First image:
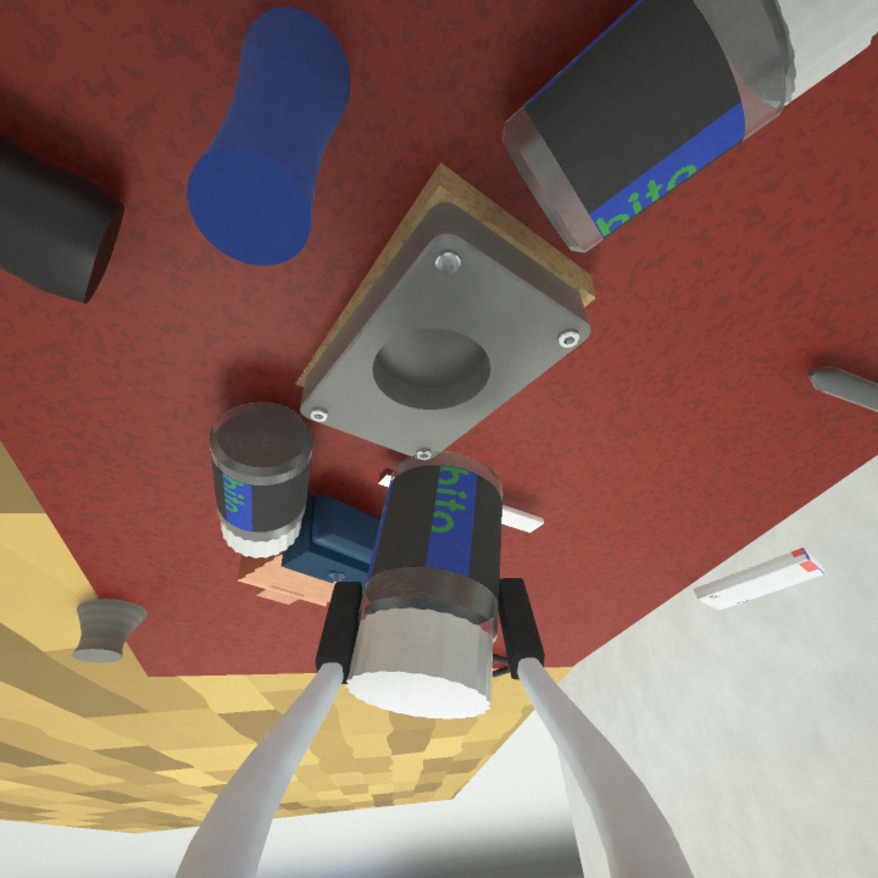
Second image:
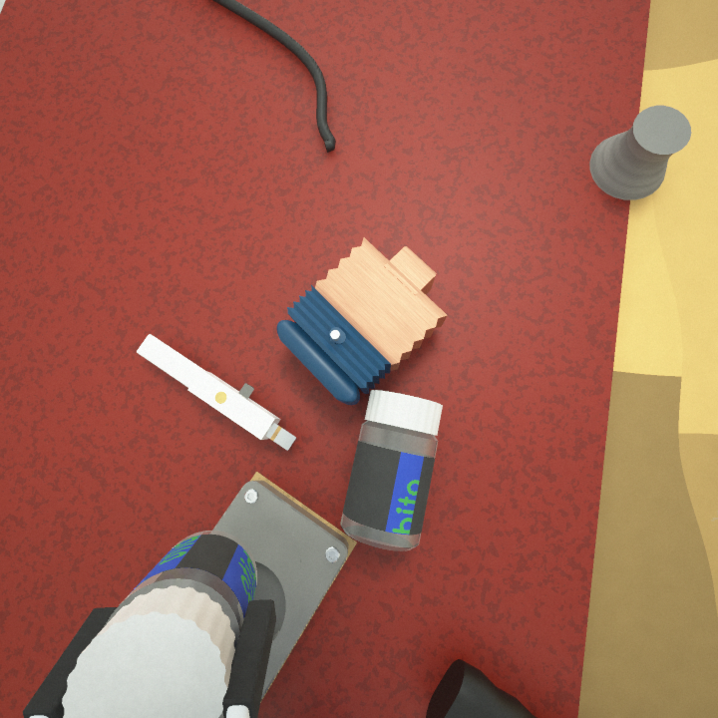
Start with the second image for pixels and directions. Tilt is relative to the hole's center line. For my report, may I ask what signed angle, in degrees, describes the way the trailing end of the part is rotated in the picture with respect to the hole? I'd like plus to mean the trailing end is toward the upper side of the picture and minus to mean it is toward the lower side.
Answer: -7.4°
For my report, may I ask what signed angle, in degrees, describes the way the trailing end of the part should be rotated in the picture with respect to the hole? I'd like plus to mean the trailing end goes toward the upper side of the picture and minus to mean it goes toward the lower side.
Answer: +7.4°
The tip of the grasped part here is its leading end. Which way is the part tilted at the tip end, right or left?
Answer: Left
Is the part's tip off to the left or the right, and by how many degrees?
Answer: The left, 8.7°
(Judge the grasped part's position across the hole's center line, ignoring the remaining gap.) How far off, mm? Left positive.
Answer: 4.5 mm
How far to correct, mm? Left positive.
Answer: -4.5 mm
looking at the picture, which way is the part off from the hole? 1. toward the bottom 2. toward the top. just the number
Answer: 2
